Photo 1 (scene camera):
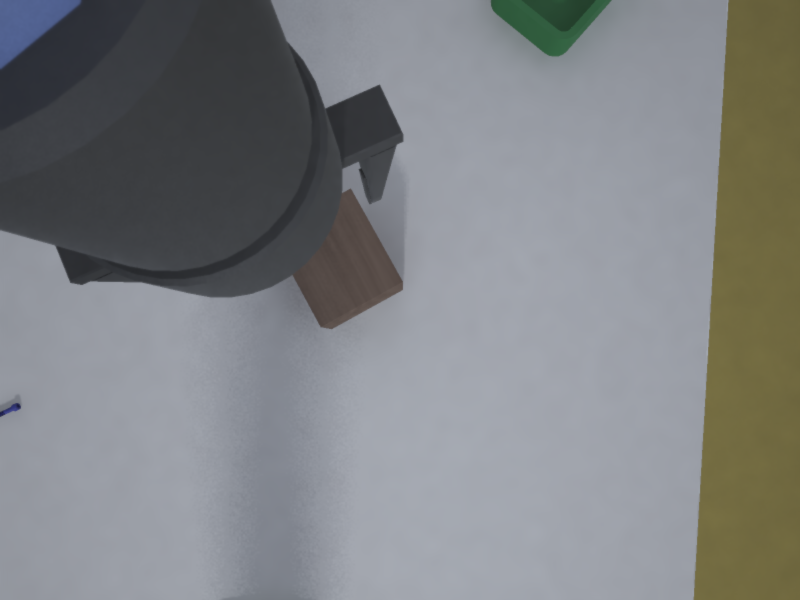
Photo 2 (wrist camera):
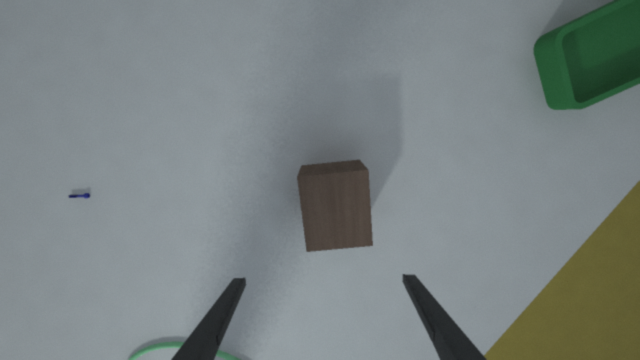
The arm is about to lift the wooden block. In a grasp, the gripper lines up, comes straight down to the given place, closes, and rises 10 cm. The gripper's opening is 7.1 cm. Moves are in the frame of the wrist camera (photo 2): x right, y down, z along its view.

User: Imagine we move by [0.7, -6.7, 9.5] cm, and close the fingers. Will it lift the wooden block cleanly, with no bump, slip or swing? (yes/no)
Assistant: no

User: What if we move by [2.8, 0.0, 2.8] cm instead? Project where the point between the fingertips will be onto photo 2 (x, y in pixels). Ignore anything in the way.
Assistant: [372, 260]

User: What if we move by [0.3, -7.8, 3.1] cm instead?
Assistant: [327, 122]
